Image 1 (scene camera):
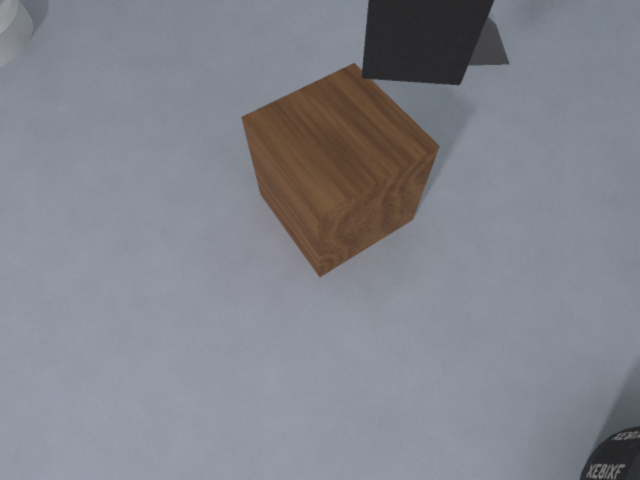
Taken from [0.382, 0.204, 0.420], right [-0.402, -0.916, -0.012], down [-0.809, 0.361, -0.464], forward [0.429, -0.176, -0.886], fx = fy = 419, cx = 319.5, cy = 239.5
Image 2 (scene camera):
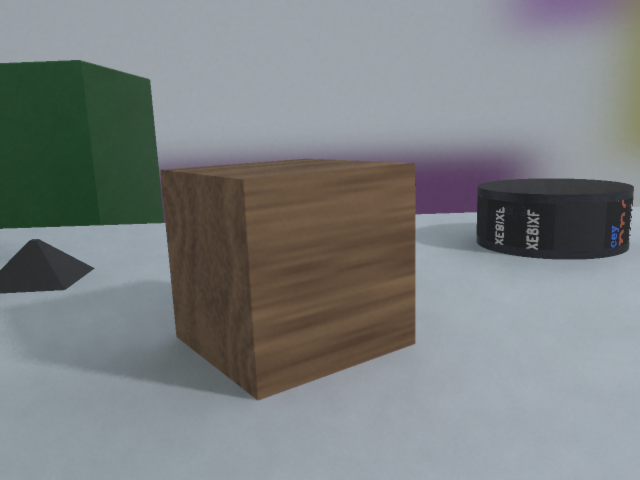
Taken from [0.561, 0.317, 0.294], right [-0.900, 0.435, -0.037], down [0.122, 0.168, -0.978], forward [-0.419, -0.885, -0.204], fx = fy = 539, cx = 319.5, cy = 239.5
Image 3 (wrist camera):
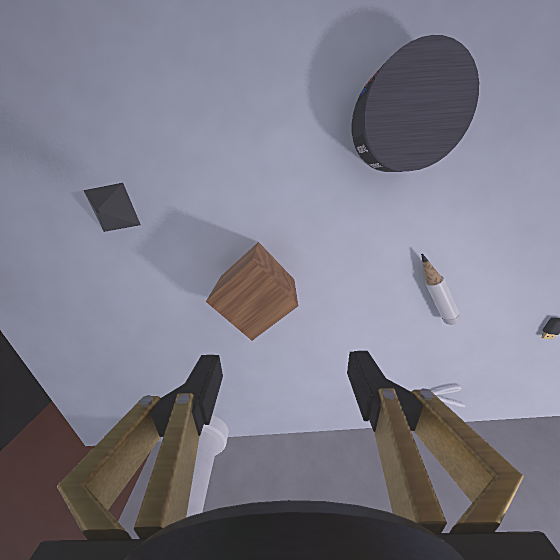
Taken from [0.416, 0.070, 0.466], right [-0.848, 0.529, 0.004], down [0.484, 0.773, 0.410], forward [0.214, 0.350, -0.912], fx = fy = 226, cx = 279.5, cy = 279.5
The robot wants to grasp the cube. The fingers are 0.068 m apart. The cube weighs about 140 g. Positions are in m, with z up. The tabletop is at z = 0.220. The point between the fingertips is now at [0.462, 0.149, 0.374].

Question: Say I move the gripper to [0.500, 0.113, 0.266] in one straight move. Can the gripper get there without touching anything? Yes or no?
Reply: No

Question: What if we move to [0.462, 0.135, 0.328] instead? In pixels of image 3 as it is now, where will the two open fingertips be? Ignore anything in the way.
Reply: [224, 303] and [321, 300]

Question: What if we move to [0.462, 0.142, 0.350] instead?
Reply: [223, 330] and [332, 327]

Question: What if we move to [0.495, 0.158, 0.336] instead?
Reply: [205, 352] and [297, 350]

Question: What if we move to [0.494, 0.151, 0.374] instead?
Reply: [178, 390] and [296, 387]

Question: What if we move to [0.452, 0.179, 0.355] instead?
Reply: [269, 366] and [373, 364]

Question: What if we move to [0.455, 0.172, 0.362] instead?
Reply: [256, 370] and [367, 367]

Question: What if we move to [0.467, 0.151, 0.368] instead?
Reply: [218, 364] and [337, 361]

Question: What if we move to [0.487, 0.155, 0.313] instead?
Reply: [218, 326] and [302, 323]
